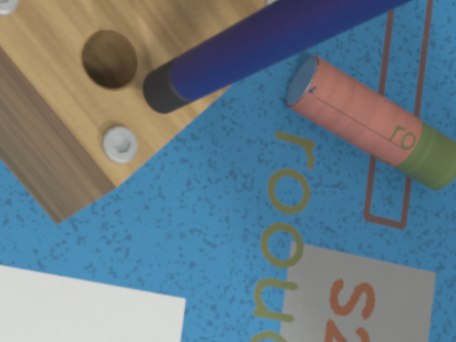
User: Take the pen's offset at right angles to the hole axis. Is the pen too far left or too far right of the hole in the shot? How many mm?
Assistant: Right, 7.4 mm
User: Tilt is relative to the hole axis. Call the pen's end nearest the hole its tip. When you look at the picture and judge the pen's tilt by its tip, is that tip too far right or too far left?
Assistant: The tip is too far left.
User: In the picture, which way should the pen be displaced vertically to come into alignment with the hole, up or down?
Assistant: Up
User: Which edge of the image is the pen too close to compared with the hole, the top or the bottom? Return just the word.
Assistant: bottom
